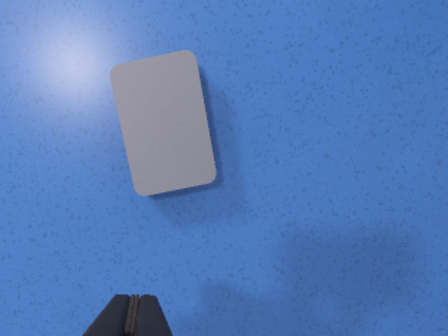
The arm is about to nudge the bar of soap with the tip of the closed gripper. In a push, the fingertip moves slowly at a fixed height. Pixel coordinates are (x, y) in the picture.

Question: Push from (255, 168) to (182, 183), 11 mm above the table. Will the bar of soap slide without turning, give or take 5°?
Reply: No.
